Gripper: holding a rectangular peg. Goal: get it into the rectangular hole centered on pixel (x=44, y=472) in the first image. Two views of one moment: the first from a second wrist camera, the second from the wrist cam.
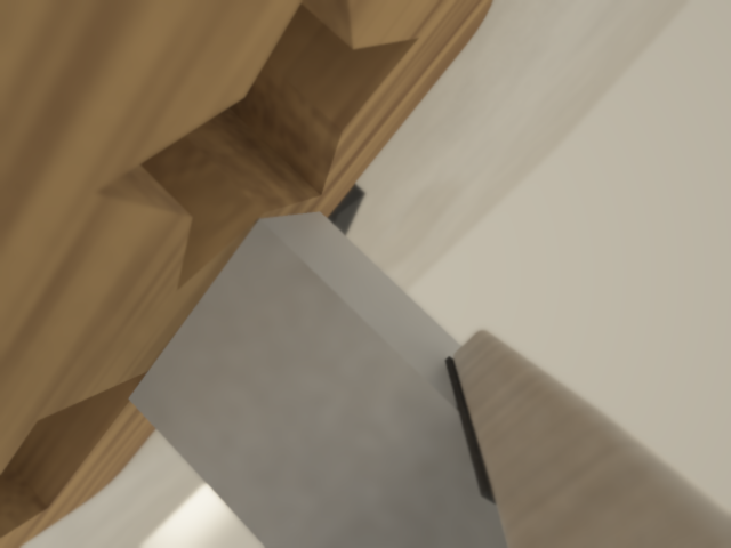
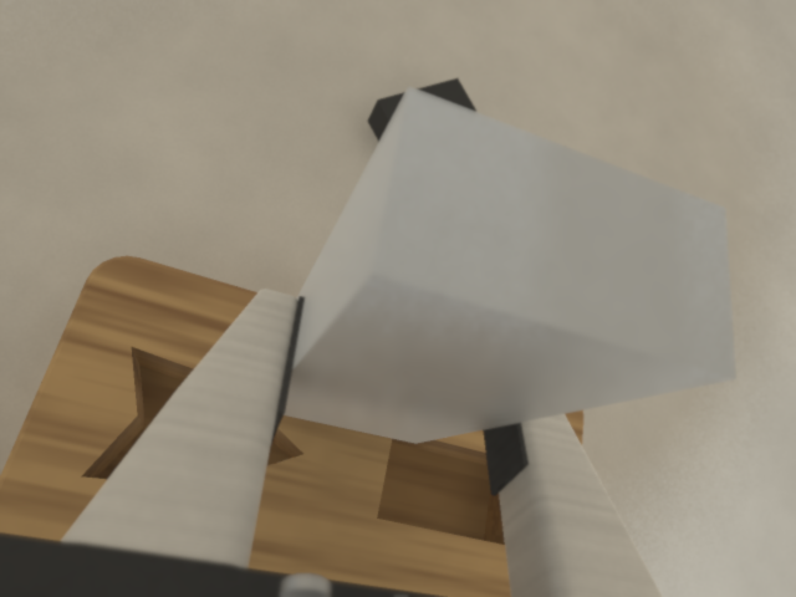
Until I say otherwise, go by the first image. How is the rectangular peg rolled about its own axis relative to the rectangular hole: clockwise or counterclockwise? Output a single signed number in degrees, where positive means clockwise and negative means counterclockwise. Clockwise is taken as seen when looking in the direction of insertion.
-2
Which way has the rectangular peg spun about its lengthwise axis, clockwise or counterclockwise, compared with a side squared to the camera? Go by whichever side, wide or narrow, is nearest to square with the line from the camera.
Counterclockwise
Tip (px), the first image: (227, 302)
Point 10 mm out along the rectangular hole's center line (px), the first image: (83, 519)
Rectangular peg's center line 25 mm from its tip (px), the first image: (328, 404)
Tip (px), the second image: (348, 386)
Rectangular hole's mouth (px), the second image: (459, 489)
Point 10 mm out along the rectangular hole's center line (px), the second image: (477, 490)
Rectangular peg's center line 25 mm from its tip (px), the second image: (376, 367)
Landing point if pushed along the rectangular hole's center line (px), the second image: (348, 386)
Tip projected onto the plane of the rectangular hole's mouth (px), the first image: (226, 301)
